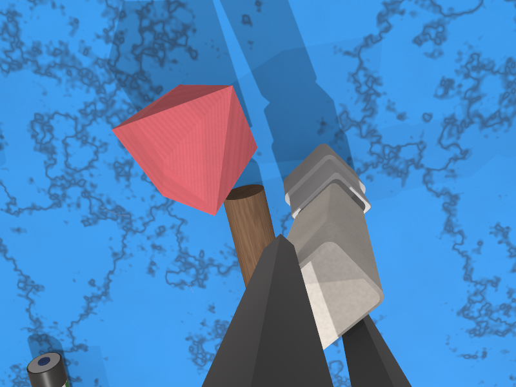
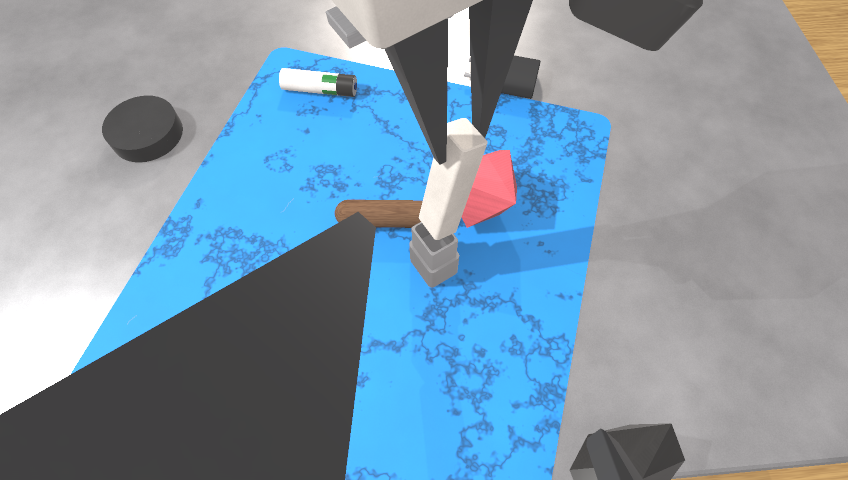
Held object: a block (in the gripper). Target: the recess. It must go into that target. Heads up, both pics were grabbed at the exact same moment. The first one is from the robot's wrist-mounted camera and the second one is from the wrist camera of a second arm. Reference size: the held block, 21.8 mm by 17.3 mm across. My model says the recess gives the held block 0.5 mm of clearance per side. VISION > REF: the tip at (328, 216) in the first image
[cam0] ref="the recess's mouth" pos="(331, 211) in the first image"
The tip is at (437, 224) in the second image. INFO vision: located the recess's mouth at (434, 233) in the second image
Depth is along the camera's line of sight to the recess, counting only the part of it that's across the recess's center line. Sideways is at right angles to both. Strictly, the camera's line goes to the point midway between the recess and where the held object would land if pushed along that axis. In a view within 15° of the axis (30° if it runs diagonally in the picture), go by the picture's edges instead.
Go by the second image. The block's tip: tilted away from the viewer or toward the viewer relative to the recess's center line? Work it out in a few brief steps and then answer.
Tip at (437, 224)
50 mm back along its center line: (453, 171)
If it were straight, that would be at (439, 178)
The difference has a component of 8.7 px away from the viewer
At about 1.44 px/mm, that's 8.7 / 1.44 = 6.0 mm
Its rear end leans asin(6.0 / 50) = 7° that way, so its tip points toward the viewer
Answer: toward
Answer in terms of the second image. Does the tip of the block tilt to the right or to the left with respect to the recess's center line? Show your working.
Tip at (437, 224)
50 mm back along its center line: (453, 171)
If it were straight, that would be at (439, 178)
The difference has a component of 14.1 px to the right
At about 1.78 px/mm, that's 14.1 / 1.78 = 7.9 mm
Its rear end leans asin(7.9 / 50) = 9° that way, so its tip points to the left
Answer: left
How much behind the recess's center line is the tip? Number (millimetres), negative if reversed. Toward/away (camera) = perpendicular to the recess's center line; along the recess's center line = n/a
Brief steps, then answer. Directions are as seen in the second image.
The second image: tip at (437, 224), recess at (434, 233)
The first image: tip at (328, 216), recess at (331, 211)
Let g be the gap along the axis, d the offset away from the second image's camera, and s the offset to the right in the second image
s ≈ 1.6 mm
In the second image it looks 5.8 mm out along the axis: 0.5 g + 0.87 d = 5.8
In the first image it looks -1.5 mm across the axis (right is positive): -0.98 d + 0.18 s = -1.5
Solving: g = 8.4 mm, d = 1.8 mm
Answer: +1.8
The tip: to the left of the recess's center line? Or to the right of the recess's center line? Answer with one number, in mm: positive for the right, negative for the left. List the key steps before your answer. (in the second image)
Tip at (437, 224), recess at (434, 233)
Gap along the axis ≈ 8.6 mm
Pushed straight in, it lands at (437, 231)
Its miss has a component of 2.4 px to the right
Scale that way ≈ 1.53 px/mm
Offset = 2.4 / 1.53 = 1.6 mm
Answer: +1.6
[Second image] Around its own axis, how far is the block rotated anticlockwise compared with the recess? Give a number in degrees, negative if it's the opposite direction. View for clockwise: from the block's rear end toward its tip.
-1
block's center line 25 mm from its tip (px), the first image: (327, 233)
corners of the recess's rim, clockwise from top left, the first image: (294, 215), (336, 176), (368, 206), (326, 244)
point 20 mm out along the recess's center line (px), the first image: (338, 230)
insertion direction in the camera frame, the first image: [0.03, -0.31, 0.95]
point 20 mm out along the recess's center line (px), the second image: (435, 217)
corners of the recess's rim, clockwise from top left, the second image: (413, 227), (436, 214), (456, 239), (432, 253)
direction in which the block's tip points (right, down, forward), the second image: [-0.16, 0.57, 0.80]
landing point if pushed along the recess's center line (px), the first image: (326, 208)
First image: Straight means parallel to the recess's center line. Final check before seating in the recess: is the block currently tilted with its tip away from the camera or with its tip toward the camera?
It is tilted with its tip 10° away from the camera.
